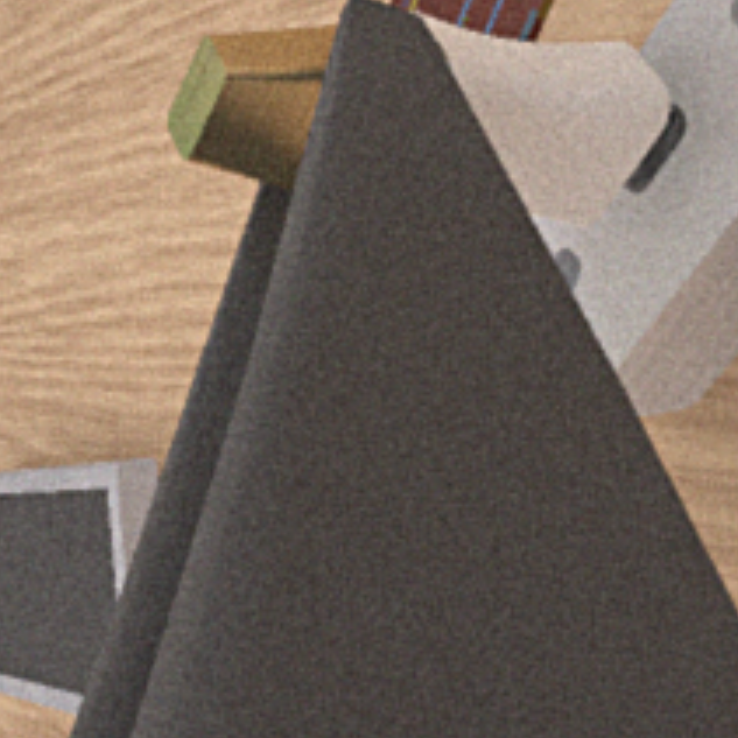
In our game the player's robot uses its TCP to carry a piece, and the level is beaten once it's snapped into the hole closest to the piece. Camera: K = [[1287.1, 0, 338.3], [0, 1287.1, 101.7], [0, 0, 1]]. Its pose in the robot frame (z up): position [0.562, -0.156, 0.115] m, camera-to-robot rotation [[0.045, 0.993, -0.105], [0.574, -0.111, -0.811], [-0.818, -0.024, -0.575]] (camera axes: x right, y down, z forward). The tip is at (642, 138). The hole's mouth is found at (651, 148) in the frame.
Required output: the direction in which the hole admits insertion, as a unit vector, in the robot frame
[0.00, 0.00, -1.00]
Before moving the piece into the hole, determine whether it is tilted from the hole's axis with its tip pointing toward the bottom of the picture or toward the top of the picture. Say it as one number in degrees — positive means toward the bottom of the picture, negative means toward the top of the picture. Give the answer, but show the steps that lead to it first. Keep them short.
Tip at (642, 138)
50 mm back along its center line: (286, 106)
If it were straight, that would be at (291, 134)
The difference has a component of 28.4 px toward the top of the picture
At about 10.27 px/mm, that's 28.4 / 10.27 = 2.8 mm
Its tail end leans asin(2.8 / 50) = 3° that way, so its tip points toward the bottom of the picture
=> 3
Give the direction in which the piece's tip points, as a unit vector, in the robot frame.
[0.06, 0.02, -1.00]
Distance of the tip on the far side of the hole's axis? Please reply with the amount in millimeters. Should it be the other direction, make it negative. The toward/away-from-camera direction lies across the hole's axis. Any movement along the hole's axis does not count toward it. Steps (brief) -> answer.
Tip at (642, 138), hole at (651, 148)
Gap along the axis ≈ 0.4 mm
Pushed straight in, it lands at (644, 138)
Its miss has a component of 6.9 px to the far side
Scale that way ≈ 6.48 px/mm
Offset = 6.9 / 6.48 = 1.1 mm
=> 1.1
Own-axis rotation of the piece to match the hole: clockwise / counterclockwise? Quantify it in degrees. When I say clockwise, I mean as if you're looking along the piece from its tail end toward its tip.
Clockwise, 1°
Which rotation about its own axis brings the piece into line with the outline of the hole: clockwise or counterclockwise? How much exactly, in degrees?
Clockwise, 1°
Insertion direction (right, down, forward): [0.82, 0.02, 0.58]
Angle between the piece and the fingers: 65°
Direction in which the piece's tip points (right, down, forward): [0.83, 0.08, 0.56]
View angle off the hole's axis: 41°
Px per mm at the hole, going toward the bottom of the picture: 8.4
